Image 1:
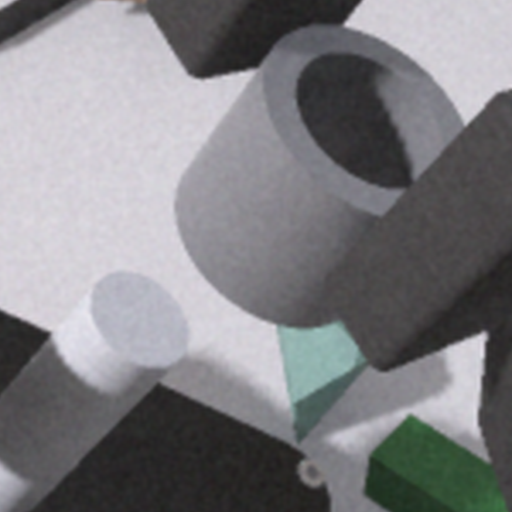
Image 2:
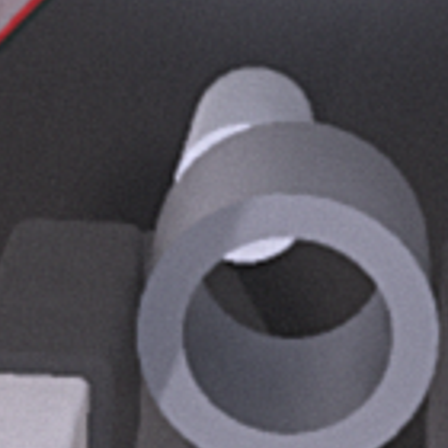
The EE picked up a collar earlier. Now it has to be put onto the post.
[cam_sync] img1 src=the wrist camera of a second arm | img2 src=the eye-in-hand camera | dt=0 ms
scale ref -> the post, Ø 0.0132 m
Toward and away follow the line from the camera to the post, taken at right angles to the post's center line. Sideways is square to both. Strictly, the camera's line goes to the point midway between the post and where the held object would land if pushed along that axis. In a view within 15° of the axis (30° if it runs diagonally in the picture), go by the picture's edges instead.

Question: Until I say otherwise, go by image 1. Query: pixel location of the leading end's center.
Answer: (273, 234)
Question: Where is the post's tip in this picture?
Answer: (140, 318)
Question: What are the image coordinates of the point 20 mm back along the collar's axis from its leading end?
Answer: (369, 121)
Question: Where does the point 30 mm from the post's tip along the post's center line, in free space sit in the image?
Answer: (279, 166)
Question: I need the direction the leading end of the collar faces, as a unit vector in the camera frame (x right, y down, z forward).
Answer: [-0.44, 0.53, 0.73]
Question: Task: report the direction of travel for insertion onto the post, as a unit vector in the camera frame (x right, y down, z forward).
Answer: [-0.52, 0.55, 0.65]
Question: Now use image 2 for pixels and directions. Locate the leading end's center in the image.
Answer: (291, 250)
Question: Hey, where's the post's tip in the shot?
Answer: (243, 193)
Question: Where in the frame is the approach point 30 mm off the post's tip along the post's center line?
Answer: (233, 263)
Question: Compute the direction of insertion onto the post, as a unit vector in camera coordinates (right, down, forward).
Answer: [0.01, -0.20, 0.98]
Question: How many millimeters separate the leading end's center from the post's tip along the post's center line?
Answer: 24.3 mm
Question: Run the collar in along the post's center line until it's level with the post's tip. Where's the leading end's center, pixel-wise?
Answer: (293, 195)
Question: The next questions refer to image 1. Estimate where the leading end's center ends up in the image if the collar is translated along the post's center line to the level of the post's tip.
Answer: (160, 352)
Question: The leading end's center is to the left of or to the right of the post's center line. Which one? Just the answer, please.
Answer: right
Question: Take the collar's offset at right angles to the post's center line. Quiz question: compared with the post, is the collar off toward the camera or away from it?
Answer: Toward it
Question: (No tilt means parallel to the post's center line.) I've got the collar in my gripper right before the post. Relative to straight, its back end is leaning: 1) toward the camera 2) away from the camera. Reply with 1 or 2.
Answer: 1
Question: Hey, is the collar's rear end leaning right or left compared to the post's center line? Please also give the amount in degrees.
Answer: left, 3 deg
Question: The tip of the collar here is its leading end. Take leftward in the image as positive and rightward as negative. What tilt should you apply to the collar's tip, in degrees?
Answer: 3°
